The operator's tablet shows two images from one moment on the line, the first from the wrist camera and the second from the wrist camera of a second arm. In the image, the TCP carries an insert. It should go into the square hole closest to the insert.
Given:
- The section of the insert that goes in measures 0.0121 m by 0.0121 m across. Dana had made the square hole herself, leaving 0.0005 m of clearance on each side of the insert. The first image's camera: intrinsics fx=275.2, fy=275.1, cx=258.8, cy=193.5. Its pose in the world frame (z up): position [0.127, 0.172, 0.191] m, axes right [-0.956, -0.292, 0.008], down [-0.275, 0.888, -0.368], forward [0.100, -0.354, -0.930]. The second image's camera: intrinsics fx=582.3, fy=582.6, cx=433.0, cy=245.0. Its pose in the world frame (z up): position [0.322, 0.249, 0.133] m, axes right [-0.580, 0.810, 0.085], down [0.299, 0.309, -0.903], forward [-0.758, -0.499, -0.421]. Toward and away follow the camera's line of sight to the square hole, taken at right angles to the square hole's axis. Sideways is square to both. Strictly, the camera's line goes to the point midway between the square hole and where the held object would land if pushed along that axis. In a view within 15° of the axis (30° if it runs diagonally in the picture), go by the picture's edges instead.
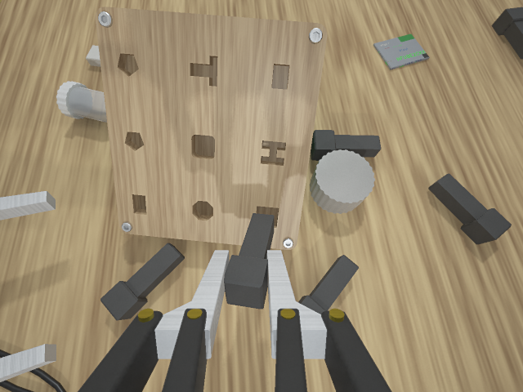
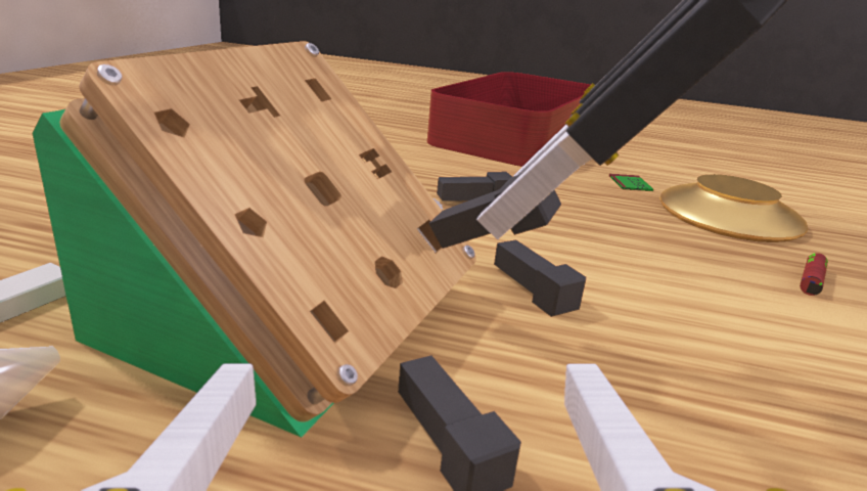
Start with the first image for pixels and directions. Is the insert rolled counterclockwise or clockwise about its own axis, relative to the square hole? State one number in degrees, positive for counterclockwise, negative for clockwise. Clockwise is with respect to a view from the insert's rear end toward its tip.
+5

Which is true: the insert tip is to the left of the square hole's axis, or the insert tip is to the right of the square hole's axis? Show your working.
Tip at (264,221), square hole at (266,217)
Gap along the axis ≈ 6.1 mm
Pushed straight in, it lands at (264,216)
Its miss has a component of 2.4 px left
Scale that way ≈ 1.68 px/mm
Offset = 2.4 / 1.68 = 1.4 mm
Answer: left

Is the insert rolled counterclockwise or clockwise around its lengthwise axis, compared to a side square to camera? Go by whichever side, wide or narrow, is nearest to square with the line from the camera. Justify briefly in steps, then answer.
Across its tip, its midline runs from (255,220) to (272,222)
Square to the camera, that would run from (255,218) to (272,223)
So it's rolled about 13° counterclockwise
Answer: counterclockwise

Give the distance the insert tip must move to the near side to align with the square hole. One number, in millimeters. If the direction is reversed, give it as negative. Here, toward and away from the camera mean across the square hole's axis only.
0.0

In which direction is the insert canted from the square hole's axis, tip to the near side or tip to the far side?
near side

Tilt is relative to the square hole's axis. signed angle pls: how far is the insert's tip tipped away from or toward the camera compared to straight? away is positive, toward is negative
-15°
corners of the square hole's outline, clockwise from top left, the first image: (256,206), (278,208), (276,227), (255,225)
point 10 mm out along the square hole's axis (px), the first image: (266,224)
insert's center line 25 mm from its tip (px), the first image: (255,253)
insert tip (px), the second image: (440,229)
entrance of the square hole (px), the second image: (432,236)
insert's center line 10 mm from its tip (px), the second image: (459,223)
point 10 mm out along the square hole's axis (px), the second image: (448,223)
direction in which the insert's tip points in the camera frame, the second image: [-0.76, 0.24, 0.61]
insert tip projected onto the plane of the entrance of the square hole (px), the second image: (430,237)
